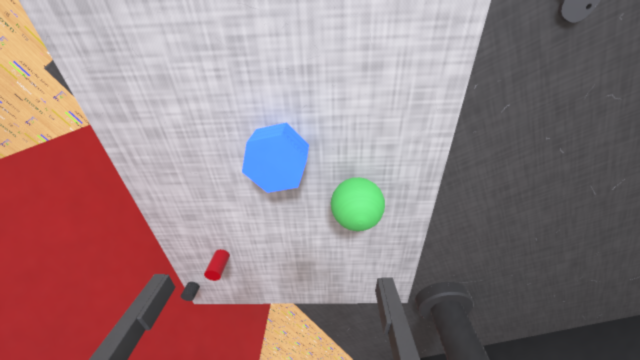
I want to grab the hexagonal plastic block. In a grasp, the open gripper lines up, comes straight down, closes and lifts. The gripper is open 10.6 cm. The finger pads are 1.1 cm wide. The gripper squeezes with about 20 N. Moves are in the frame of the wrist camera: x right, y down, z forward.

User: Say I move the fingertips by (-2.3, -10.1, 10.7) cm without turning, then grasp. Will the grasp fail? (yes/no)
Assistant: yes

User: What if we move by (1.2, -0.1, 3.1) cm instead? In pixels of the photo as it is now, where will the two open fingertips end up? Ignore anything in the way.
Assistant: (221, 258) and (383, 260)

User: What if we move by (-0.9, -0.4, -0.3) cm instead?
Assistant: (151, 274) and (358, 277)
